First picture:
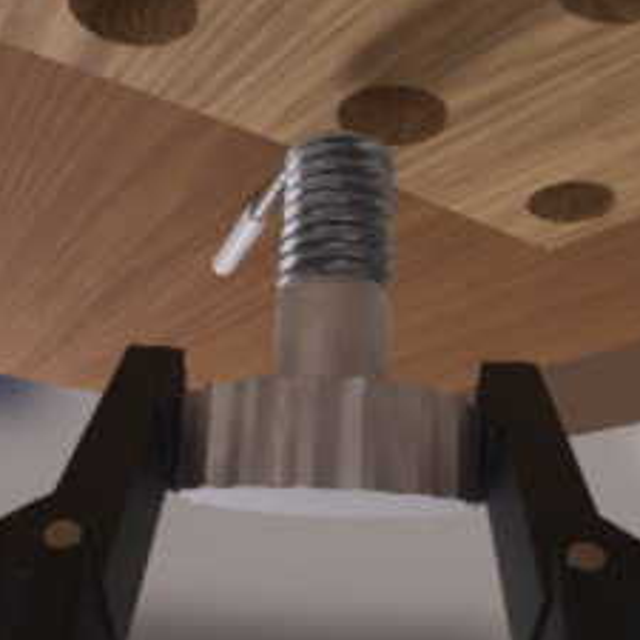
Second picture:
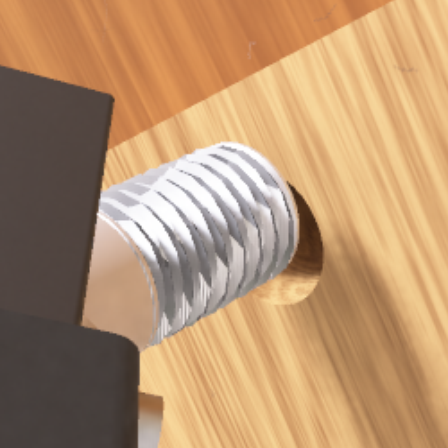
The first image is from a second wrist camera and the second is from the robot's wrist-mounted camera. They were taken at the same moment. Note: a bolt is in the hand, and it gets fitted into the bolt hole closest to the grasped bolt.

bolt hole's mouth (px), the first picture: (393,117)
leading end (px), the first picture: (341,155)
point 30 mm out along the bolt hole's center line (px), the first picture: (390,267)
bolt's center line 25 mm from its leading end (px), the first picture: (335,285)
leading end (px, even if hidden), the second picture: (245,210)
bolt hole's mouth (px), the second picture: (264,237)
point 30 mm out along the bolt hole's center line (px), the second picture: (116,316)
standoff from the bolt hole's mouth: 8.8 mm
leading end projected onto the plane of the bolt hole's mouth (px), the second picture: (285,190)
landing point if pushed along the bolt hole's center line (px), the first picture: (343,114)

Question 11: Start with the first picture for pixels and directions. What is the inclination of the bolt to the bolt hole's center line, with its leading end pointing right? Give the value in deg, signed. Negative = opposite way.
0

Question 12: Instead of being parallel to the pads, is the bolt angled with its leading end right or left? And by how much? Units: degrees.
0°

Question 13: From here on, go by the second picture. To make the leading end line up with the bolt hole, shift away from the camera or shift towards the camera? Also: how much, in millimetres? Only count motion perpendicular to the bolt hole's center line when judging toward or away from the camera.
away, 8.0 mm
